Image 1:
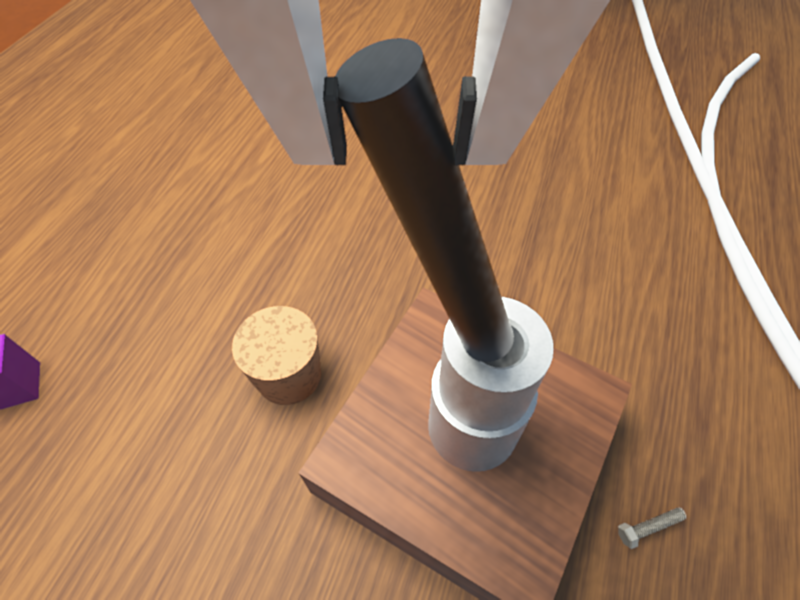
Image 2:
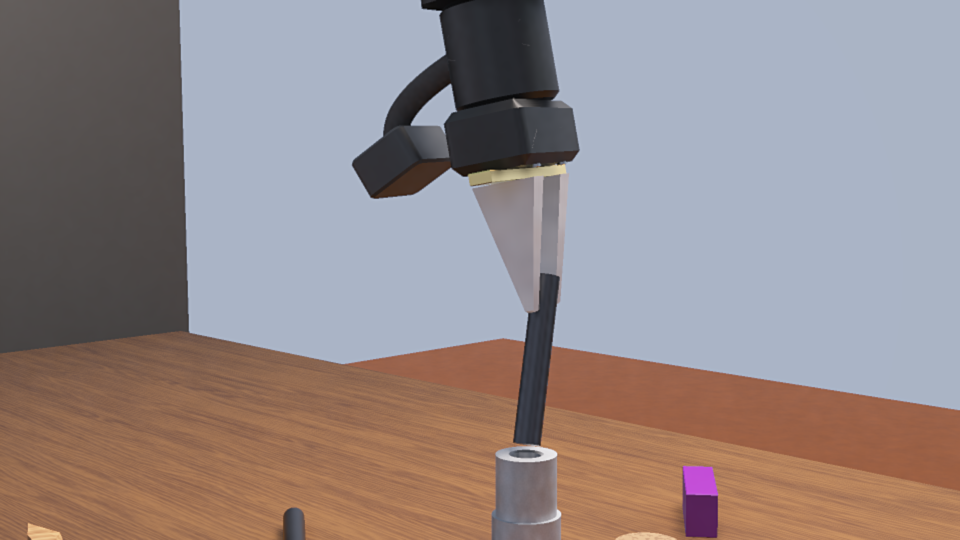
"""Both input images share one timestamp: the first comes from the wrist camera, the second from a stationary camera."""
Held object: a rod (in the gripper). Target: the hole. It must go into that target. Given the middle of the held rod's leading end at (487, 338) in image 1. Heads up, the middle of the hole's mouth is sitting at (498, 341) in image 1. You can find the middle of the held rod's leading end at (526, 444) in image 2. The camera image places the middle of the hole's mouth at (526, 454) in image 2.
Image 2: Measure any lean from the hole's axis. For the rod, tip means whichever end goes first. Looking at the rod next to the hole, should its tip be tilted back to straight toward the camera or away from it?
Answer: Its tip should be tilted back away from the camera.
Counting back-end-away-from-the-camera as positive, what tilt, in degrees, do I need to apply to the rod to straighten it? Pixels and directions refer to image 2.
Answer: -17 degrees
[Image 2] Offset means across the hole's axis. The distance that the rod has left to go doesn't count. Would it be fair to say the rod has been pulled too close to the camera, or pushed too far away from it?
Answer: pushed
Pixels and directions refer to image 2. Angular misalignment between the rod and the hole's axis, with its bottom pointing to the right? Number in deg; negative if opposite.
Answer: -7
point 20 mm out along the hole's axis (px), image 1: (509, 302)
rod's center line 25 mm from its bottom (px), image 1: (468, 290)
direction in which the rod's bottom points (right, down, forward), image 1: [0.32, 0.52, 0.79]
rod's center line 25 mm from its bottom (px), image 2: (532, 394)
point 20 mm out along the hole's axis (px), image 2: (526, 414)
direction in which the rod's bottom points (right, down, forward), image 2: [-0.12, 0.98, -0.18]
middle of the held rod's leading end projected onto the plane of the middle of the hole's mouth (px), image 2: (526, 452)
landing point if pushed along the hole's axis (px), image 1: (486, 345)
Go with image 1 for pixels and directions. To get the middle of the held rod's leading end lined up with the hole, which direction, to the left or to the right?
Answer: right
